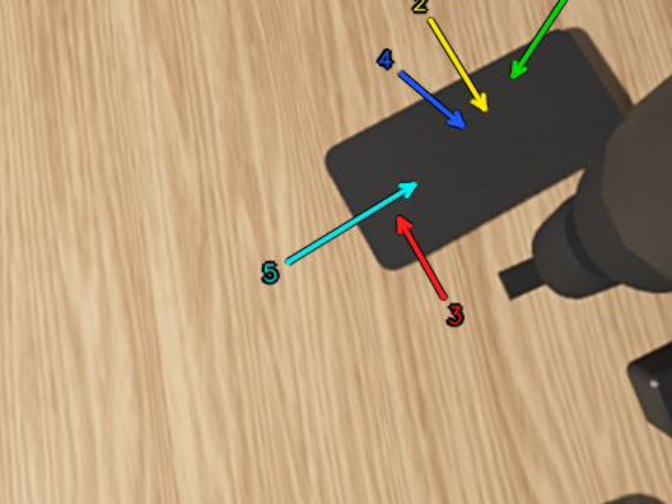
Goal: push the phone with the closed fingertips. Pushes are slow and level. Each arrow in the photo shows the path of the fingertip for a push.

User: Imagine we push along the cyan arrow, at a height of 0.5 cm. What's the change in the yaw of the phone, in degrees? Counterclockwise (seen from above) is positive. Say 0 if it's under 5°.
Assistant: 0
